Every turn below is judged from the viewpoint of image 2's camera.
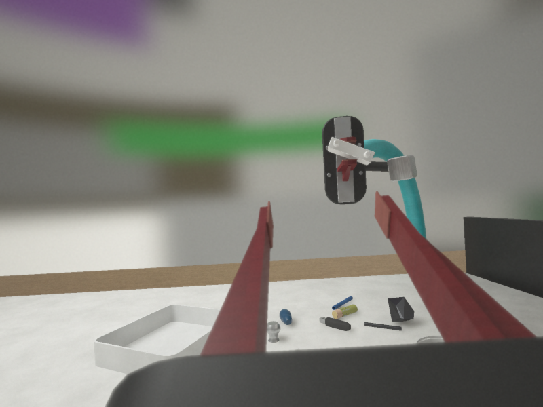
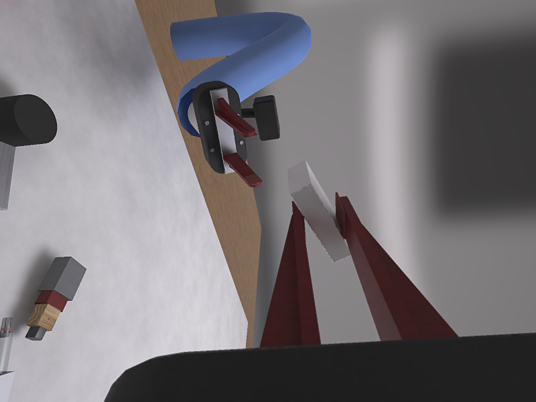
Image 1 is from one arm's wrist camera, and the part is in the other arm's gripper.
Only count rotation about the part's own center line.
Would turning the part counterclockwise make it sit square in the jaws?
No
